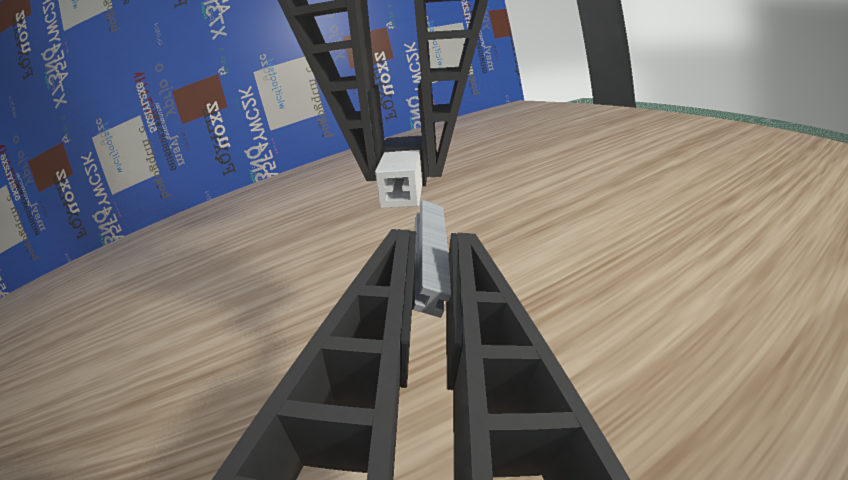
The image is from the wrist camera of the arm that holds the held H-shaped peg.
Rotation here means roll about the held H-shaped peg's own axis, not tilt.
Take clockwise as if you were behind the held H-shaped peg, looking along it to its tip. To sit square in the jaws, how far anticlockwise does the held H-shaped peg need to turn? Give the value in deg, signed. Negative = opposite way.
17

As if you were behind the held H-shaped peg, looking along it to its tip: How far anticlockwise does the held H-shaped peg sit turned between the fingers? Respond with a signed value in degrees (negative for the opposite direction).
-17
